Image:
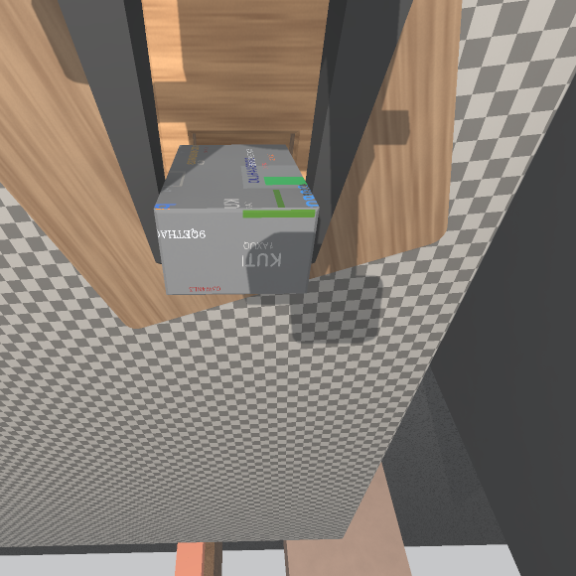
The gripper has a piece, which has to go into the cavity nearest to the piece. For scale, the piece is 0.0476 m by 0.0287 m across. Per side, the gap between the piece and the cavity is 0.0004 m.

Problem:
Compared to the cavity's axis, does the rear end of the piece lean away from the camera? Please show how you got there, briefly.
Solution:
If it were straight, the piece would be seen about 24° from end-on
It's seen about 16° from end-on
Its rear end leans 24 - 16 = 8° towards the camera, so its leading end points away from the camera
Final answer: no
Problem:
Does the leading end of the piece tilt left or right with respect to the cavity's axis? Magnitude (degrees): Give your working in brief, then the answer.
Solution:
Leading end at [232, 178]
50 mm back along its center line: [234, 218]
If it were straight, that would be at [232, 237]
The difference has a component of 3.1 px right
At about 2.62 px/mm, that's 3.1 / 2.62 = 1.2 mm
Its rear end leans asin(1.2 / 50) = 1° that way, so its leading end points left
Final answer: 1 degree left
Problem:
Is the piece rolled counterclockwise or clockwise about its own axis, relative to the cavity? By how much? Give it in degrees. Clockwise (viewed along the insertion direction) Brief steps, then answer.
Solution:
Across its leading end, its midline runs from [184, 178] to [280, 177]
Matched to the cavity, that would run from [184, 178] to [280, 177]
So it's rolled about 0°
Final answer: 0 degrees
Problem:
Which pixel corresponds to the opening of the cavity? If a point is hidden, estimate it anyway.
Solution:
[243, 167]
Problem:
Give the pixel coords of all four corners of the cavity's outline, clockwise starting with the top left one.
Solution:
[192, 135], [295, 135], [288, 196], [197, 196]
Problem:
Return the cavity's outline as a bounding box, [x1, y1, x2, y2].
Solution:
[192, 135, 295, 196]
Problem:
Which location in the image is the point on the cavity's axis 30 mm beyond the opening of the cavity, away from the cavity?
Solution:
[244, 197]
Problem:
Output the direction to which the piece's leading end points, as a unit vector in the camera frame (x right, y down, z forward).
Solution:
[-0.02, -0.66, 0.75]
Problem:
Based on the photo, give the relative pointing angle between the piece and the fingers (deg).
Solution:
81
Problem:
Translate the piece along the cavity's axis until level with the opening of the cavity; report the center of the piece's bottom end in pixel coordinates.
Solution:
[232, 167]
